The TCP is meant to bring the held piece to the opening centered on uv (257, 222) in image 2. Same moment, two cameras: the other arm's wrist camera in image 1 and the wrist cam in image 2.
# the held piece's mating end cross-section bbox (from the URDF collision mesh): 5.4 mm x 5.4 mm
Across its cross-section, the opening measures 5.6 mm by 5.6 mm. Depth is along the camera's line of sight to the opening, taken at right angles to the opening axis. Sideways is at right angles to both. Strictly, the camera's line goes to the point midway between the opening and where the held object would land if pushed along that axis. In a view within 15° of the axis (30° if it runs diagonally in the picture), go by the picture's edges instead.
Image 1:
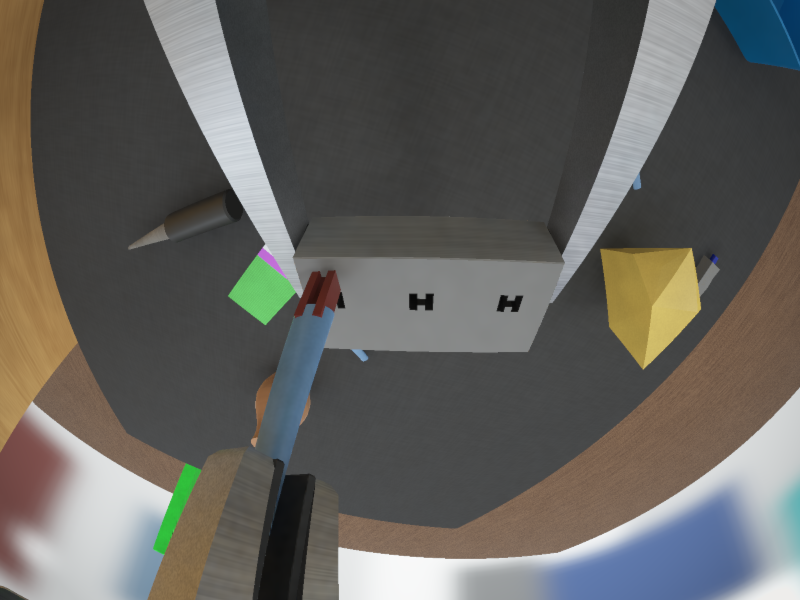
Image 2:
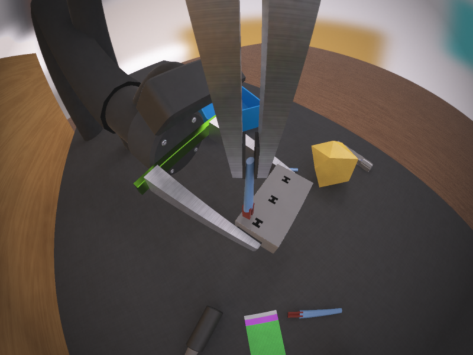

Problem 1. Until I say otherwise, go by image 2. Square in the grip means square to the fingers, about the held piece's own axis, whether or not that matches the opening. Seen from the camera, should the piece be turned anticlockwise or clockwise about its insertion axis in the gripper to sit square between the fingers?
Anticlockwise
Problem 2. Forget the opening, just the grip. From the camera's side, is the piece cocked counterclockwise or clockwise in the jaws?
clockwise
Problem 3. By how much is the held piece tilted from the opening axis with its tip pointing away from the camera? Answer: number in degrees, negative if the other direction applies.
-1.1
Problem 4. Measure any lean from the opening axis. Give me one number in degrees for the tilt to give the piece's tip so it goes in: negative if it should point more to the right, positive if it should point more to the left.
+3.4°
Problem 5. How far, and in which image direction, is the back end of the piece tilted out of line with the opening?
3.4° to the left
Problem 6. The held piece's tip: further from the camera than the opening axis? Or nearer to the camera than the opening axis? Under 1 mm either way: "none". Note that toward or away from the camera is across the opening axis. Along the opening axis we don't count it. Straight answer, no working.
Further
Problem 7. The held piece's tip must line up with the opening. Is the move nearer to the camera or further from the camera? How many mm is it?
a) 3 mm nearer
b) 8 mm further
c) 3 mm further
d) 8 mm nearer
a
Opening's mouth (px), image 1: (332, 300)
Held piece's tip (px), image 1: (326, 280)
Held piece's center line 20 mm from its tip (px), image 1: (302, 351)
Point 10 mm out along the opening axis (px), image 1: (323, 332)
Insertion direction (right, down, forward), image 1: [0.05, -0.71, 0.70]
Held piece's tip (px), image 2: (247, 214)
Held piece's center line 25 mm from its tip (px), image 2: (248, 194)
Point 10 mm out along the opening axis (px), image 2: (259, 216)
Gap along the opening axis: 2 mm
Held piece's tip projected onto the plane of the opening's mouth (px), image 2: (247, 215)
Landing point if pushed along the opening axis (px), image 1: (328, 275)
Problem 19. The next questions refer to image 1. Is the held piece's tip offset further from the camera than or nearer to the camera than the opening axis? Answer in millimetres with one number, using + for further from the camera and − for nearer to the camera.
-8
